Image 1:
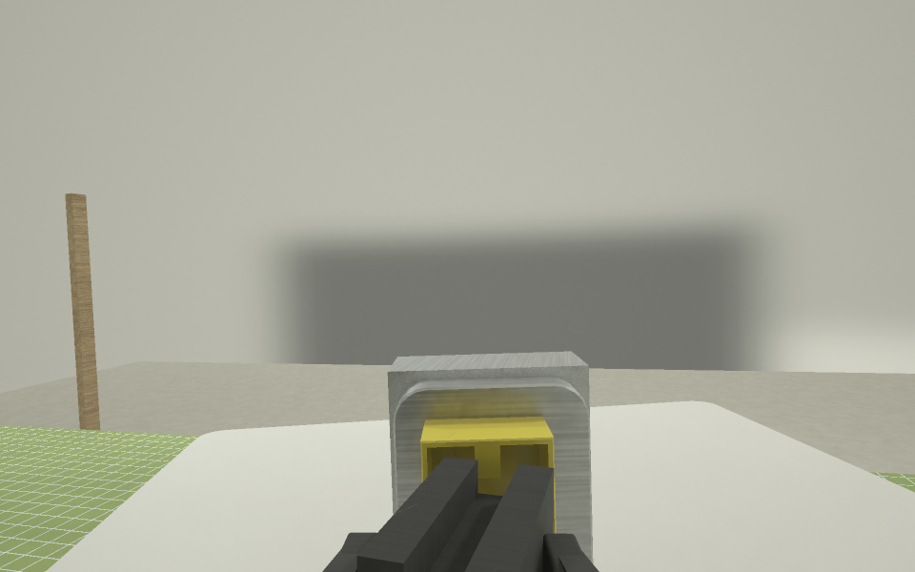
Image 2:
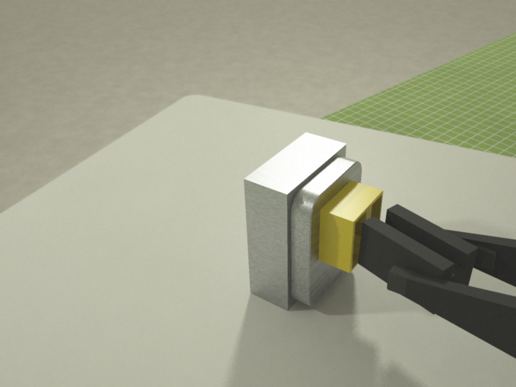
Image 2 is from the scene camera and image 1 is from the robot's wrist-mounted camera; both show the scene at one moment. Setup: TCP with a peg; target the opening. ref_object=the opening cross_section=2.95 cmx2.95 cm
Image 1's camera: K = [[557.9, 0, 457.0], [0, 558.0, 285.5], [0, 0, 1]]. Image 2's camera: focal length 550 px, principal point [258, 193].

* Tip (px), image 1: [498, 515]
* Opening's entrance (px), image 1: [489, 505]
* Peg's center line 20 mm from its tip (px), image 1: [476, 560]
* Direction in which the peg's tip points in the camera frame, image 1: [0.29, -0.05, 0.96]
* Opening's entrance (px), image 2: [367, 231]
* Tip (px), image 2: [377, 233]
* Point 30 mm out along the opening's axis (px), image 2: [423, 252]
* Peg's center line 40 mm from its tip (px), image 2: [443, 273]
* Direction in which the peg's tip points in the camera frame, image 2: [-0.62, -0.41, 0.67]
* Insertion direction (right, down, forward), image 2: [-0.81, -0.30, 0.50]
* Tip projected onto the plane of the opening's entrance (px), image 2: [368, 230]
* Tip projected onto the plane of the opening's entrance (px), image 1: [496, 506]

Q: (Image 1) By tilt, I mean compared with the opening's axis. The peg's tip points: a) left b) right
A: b

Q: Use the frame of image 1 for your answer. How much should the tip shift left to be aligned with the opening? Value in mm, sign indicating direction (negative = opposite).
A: 1.8

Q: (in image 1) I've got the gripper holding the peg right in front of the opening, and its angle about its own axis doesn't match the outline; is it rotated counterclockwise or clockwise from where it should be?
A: It's rotated 2° clockwise from where it should be.

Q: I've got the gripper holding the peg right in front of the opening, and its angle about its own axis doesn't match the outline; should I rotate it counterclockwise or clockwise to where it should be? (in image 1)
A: Rotate it 2° counterclockwise.

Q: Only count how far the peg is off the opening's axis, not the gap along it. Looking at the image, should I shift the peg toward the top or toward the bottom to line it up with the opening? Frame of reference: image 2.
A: Shift it toward the bottom of the image.

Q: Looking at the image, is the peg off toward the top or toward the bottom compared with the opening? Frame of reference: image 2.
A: It's off toward the top of the image.
